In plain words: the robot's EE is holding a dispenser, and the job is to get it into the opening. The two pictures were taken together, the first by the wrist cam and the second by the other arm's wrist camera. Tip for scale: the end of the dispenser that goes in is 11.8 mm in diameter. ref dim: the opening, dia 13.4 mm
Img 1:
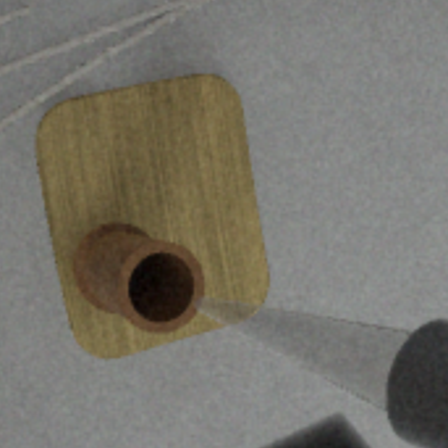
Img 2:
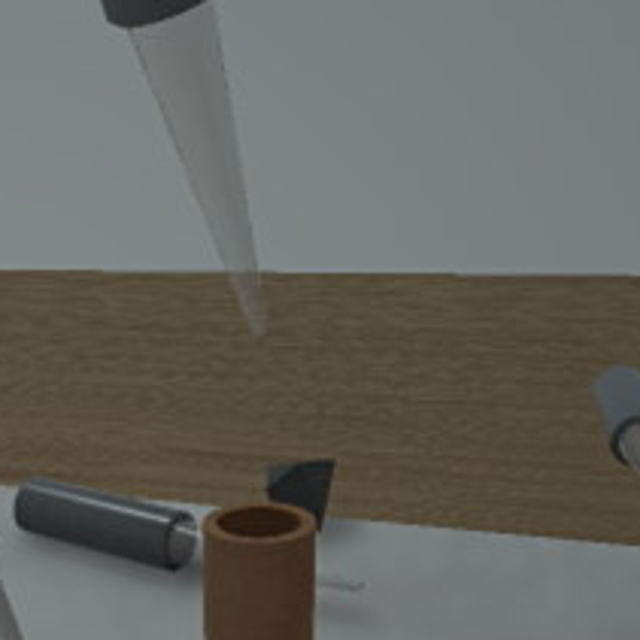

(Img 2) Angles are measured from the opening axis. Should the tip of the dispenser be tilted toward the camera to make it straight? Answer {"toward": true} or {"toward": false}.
{"toward": true}

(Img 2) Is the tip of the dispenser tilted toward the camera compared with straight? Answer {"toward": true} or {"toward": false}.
{"toward": false}

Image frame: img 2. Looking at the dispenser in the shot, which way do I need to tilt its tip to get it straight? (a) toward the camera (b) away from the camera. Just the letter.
a

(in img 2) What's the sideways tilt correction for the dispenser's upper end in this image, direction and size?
Right, 14°

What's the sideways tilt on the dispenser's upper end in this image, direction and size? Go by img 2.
Left, 14°
